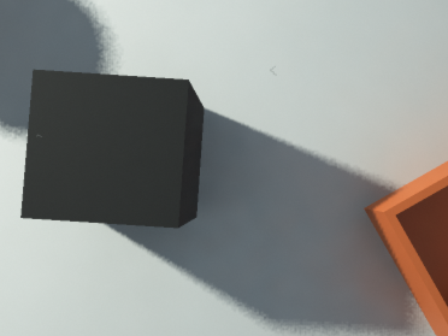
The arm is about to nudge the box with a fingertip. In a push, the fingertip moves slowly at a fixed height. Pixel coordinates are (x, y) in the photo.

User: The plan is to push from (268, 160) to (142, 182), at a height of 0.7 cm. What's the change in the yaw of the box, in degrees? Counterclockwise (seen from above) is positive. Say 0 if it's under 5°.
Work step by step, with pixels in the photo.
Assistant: In the photo, it goes mostly left.
The center of mass is at (126, 154). Projected to the push's height, it's at (140, 157).
The push's line passes below the center of mass.
Pushing left, below the center of mass, turns it clockwise.
Answer: -29
